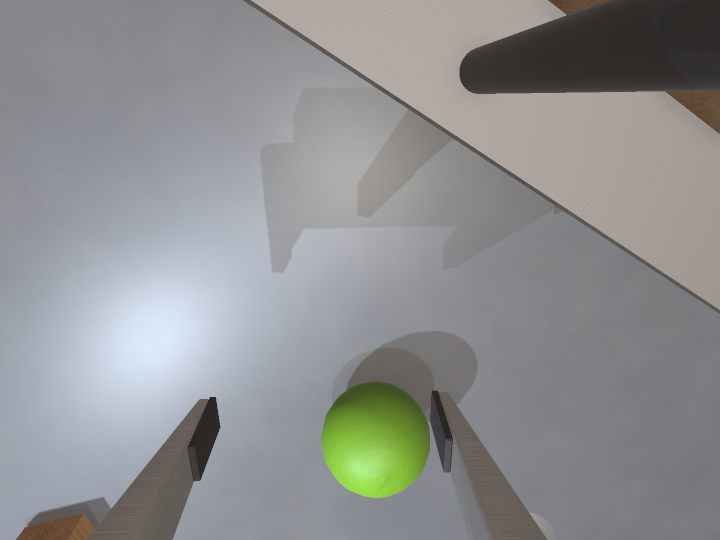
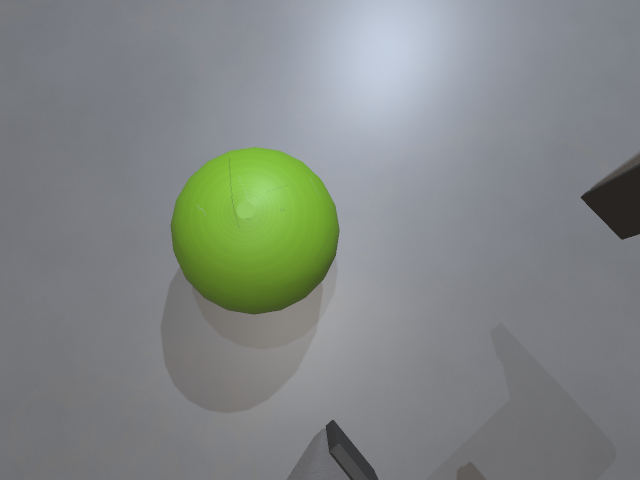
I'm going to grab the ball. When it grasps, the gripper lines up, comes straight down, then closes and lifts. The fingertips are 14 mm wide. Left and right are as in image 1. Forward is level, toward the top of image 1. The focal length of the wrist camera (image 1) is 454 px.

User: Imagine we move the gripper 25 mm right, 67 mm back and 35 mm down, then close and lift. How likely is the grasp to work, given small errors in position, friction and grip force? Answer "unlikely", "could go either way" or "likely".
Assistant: unlikely
